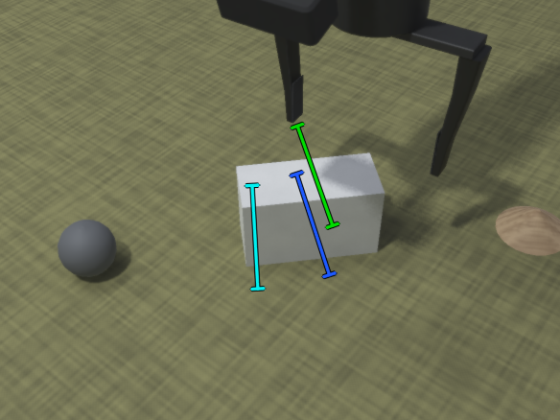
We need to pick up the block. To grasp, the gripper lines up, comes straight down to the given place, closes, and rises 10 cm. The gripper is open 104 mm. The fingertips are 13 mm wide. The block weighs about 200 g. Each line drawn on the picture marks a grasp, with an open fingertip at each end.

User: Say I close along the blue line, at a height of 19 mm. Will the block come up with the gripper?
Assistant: Yes.
